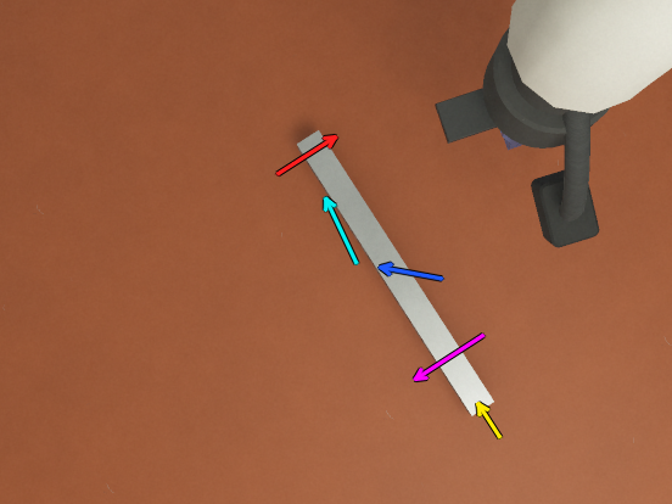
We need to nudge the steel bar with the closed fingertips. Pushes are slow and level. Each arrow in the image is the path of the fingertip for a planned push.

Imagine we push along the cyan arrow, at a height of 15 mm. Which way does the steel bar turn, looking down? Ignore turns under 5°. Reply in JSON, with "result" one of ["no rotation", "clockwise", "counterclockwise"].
{"result": "no rotation"}
